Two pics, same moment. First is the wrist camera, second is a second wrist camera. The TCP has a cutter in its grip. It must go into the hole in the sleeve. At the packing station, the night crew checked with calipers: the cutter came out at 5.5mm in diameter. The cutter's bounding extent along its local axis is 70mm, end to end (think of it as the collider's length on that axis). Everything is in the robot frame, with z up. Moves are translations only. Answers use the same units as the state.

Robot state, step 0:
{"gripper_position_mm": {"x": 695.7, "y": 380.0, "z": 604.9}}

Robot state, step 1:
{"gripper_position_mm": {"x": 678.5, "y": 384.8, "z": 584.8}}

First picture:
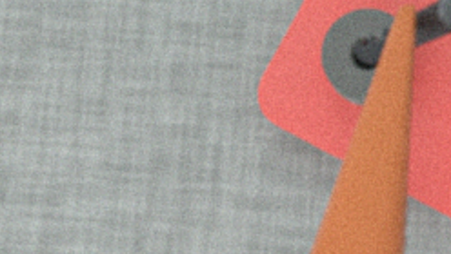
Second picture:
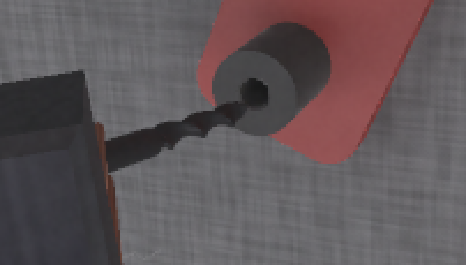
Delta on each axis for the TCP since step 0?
{"x": -17.2, "y": 4.8, "z": -20.1}

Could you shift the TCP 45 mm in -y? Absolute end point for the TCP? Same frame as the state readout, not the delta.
{"x": 678.5, "y": 339.8, "z": 584.8}
